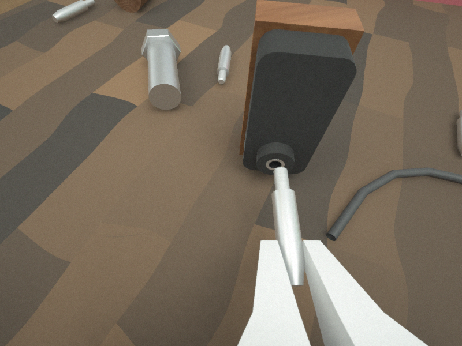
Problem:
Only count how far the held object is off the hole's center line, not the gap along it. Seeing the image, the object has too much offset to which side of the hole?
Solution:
The right
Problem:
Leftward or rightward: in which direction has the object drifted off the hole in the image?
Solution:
Rightward
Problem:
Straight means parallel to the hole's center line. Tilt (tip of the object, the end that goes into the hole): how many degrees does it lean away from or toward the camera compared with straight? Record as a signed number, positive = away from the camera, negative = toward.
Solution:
-4°
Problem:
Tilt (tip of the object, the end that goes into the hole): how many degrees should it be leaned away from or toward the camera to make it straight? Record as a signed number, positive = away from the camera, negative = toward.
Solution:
4°
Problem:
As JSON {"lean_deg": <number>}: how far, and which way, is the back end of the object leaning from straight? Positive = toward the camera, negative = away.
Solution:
{"lean_deg": -4}
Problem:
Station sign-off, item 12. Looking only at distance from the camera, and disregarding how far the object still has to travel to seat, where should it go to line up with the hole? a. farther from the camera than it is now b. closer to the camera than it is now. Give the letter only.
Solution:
a
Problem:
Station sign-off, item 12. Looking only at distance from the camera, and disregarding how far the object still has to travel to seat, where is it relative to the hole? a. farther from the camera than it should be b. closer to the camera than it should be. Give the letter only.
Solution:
b
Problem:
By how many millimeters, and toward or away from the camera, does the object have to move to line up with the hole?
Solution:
10.7 mm away from the camera.
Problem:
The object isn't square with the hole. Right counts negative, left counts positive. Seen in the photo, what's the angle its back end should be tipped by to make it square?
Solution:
5°
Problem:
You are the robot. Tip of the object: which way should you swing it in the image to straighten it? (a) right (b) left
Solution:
a
